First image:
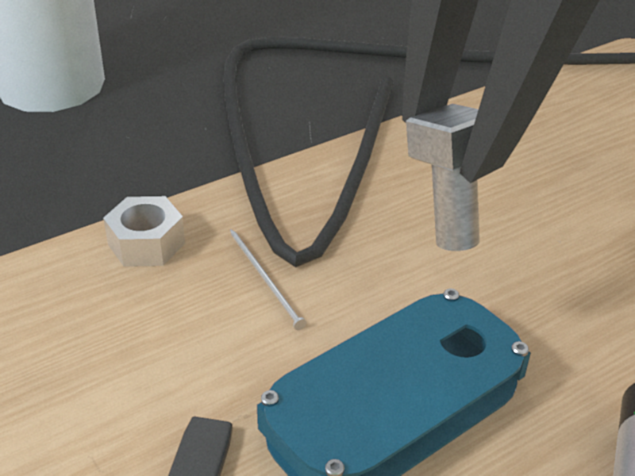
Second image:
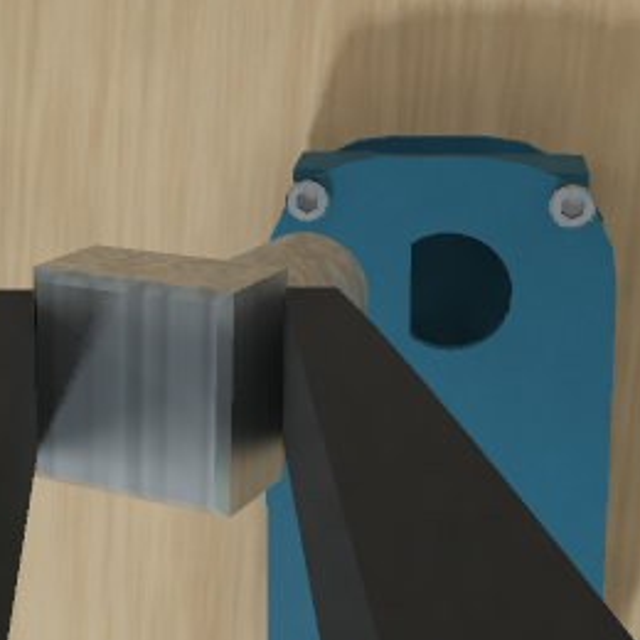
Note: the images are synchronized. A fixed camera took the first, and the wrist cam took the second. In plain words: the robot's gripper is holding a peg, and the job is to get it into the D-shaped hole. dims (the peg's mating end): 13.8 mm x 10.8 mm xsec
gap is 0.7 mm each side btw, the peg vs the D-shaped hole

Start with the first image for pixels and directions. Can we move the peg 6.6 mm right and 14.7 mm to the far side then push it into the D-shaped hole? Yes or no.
No. That move goes the wrong way. Swing the peg's back end 10° right and 13° to the near side, pivoting on its tip. Shift the peg 6.6 mm right and 14.7 mm to the near side. Then guide it straight in.
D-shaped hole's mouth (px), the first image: [462, 340]
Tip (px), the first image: [457, 241]
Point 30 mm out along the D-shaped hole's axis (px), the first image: [475, 270]
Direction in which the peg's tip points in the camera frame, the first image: [0.11, 0.91, 0.41]
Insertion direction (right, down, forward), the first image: [-0.02, 0.77, 0.64]
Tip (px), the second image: [308, 295]
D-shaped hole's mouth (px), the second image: [448, 291]
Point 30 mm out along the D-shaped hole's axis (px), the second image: [445, 371]
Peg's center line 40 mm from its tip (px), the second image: [131, 387]
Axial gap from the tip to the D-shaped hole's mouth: 28.1 mm
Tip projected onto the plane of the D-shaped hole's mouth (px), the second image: [330, 231]
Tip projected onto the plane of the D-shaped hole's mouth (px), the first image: [447, 305]
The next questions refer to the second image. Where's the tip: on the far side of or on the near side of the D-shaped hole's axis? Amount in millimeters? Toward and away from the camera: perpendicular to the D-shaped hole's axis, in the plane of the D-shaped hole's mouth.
Near side, 4.9 mm
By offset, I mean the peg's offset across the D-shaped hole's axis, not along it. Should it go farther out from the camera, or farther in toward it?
Farther out from the camera, 4.9 mm.
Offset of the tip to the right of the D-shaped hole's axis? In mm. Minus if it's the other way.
-15.4
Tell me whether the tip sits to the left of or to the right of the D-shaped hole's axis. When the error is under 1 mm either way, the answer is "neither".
Left
